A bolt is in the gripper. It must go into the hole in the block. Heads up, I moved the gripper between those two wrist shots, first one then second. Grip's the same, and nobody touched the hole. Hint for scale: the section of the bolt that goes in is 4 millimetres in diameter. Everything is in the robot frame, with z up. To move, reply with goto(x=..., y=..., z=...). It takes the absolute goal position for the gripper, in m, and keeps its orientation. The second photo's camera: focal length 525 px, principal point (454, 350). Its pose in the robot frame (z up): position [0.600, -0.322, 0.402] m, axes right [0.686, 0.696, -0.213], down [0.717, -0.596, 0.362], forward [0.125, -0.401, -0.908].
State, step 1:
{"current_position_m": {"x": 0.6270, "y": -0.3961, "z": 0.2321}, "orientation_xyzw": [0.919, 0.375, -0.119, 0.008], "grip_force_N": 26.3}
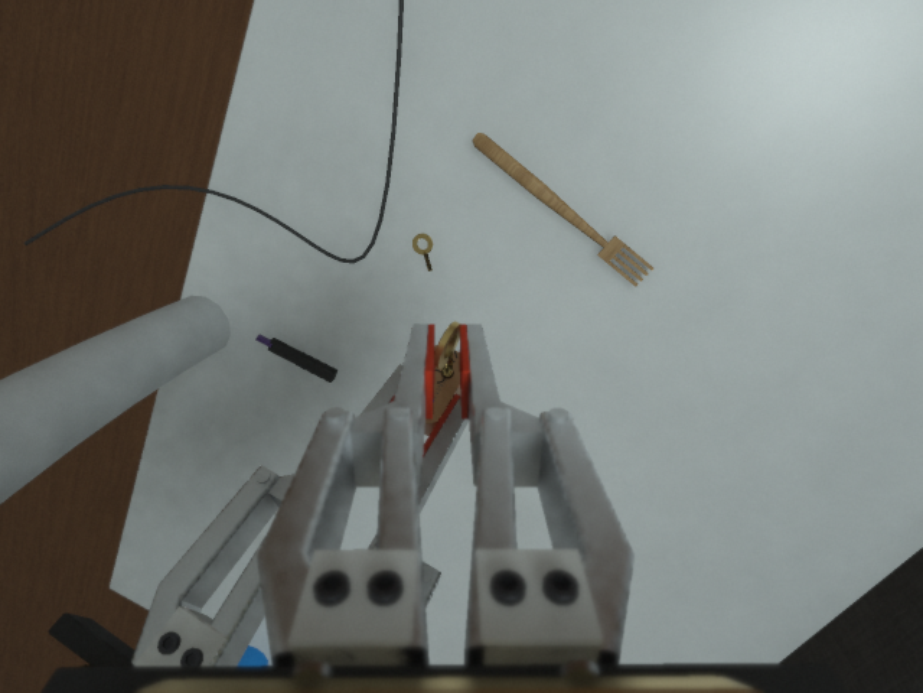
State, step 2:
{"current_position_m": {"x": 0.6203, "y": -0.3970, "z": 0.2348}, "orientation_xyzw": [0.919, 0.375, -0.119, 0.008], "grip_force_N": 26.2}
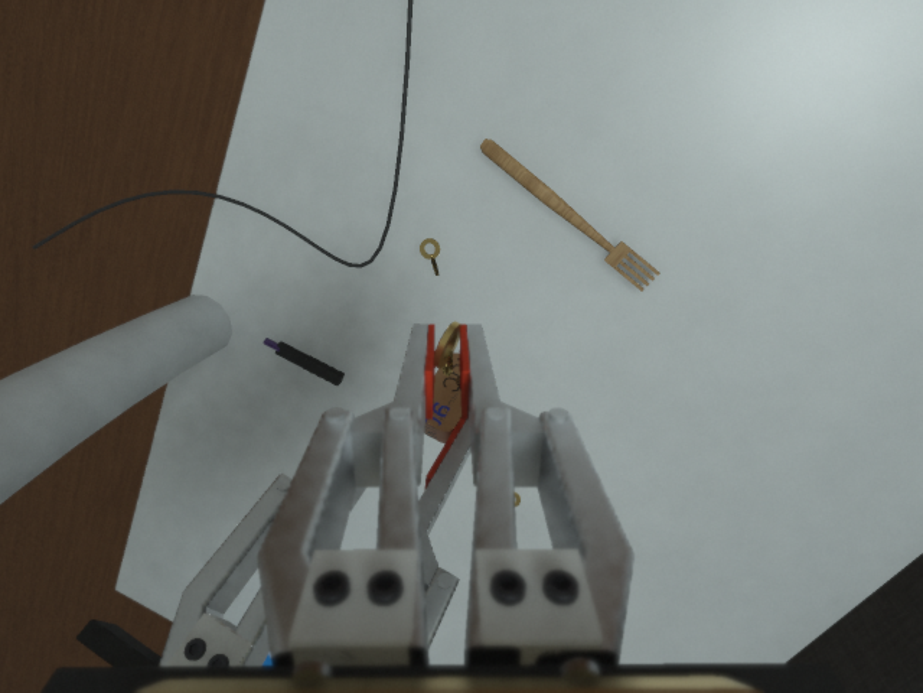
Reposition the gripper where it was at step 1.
goto(x=0.6270, y=-0.3961, z=0.2321)
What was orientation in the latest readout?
[0.919, 0.375, -0.119, 0.008]
